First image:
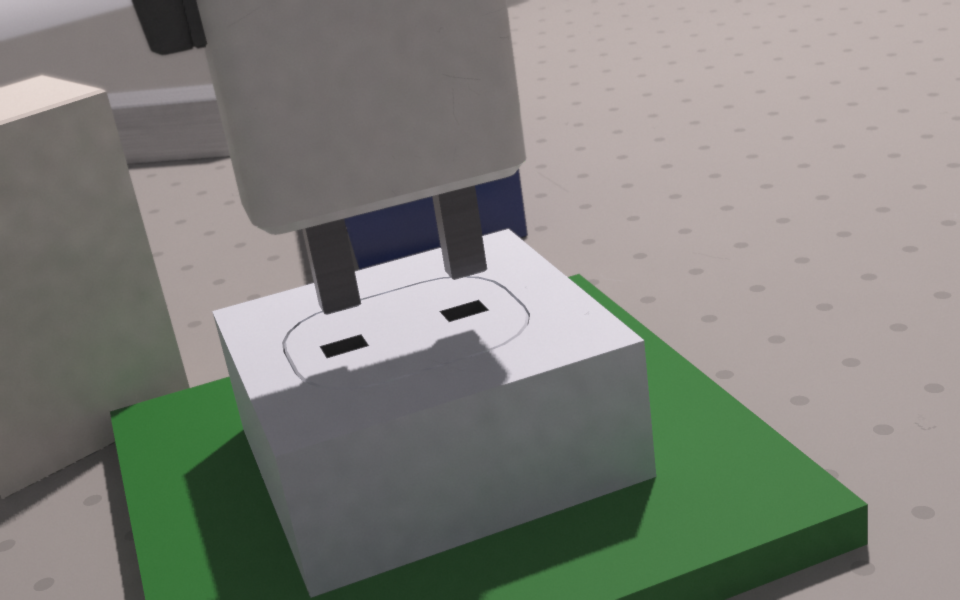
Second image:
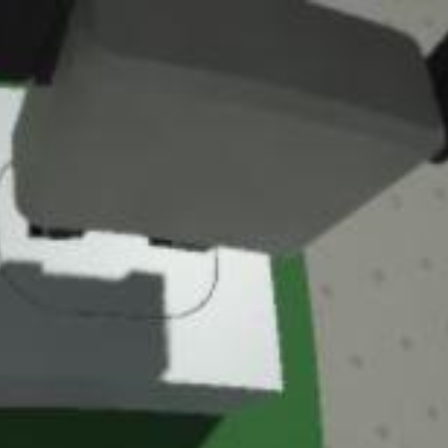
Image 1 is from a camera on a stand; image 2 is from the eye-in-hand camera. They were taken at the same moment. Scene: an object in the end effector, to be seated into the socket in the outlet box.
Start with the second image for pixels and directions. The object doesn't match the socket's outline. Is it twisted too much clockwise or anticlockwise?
clockwise
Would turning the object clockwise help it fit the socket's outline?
No.
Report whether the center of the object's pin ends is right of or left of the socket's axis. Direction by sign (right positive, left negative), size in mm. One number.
0
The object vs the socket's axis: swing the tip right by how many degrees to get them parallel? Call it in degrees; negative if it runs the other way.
0
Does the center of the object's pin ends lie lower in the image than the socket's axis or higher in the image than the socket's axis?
lower
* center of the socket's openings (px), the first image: (404, 328)
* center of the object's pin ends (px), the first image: (404, 289)
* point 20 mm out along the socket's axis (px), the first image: (385, 221)
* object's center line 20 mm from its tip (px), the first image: (383, 176)
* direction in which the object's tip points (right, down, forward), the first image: [0.14, 0.89, 0.43]
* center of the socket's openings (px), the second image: (108, 229)
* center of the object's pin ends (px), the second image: (125, 234)
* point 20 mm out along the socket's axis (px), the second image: (142, 182)
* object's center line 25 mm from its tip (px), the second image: (175, 169)
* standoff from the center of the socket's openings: 9 mm
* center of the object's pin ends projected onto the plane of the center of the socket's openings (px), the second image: (111, 254)
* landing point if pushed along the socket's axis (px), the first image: (413, 339)
